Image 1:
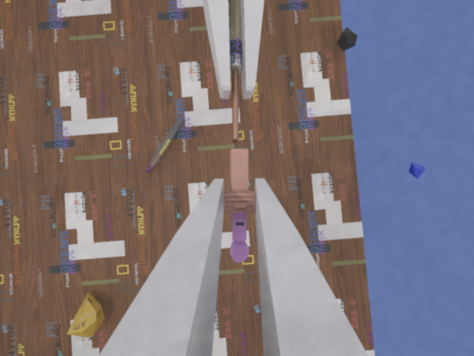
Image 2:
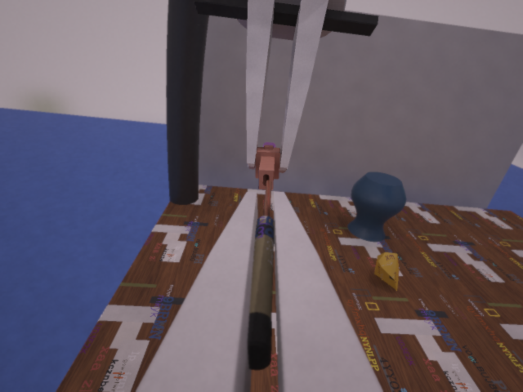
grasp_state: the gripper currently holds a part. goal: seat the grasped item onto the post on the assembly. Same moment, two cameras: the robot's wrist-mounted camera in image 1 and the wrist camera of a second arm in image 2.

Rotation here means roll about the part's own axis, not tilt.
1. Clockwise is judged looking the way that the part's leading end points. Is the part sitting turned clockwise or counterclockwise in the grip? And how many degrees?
5 degrees clockwise
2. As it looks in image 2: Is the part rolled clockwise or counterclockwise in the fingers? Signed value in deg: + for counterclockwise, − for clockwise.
+5
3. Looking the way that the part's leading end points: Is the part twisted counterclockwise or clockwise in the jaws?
Clockwise
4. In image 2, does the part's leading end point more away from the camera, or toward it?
Toward
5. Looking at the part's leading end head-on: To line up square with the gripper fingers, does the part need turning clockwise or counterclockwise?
Clockwise
